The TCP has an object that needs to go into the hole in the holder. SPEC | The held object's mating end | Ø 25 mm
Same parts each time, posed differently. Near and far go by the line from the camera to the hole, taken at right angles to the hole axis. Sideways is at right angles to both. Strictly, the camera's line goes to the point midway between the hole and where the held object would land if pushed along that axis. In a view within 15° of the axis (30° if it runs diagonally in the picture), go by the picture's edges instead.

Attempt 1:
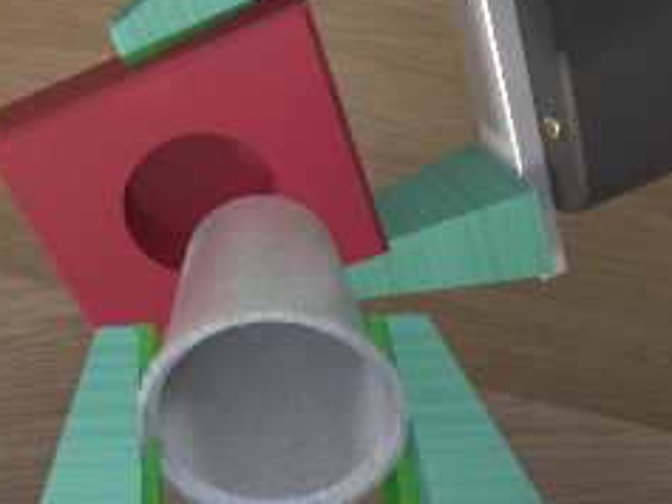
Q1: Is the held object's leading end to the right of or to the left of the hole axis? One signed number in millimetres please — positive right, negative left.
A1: 9.9
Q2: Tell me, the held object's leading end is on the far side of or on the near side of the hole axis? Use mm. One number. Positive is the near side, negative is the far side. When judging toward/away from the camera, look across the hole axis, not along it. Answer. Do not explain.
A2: 3.4
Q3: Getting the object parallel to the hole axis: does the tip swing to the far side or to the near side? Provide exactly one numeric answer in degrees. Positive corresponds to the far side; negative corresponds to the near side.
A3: -4
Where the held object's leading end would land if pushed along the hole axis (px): (248, 187)

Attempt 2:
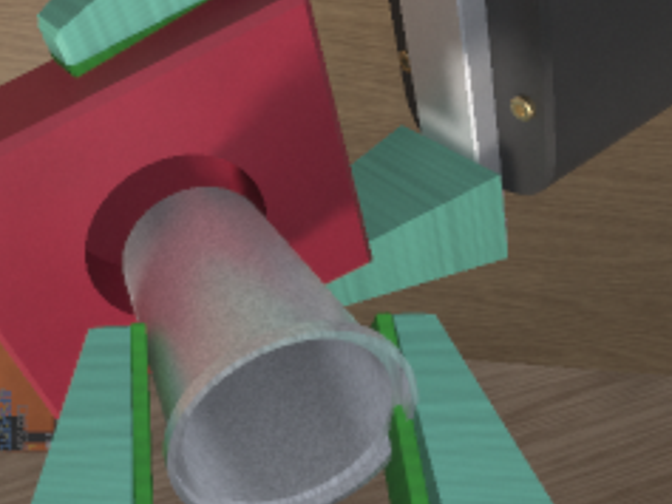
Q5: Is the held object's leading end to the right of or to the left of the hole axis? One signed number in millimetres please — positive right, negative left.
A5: 1.5
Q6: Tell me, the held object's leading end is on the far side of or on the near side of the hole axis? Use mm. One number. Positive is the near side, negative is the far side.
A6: -2.3
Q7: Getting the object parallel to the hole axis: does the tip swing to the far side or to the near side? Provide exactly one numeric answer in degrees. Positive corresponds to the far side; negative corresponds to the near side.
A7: -2
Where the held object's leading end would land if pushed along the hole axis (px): (191, 246)
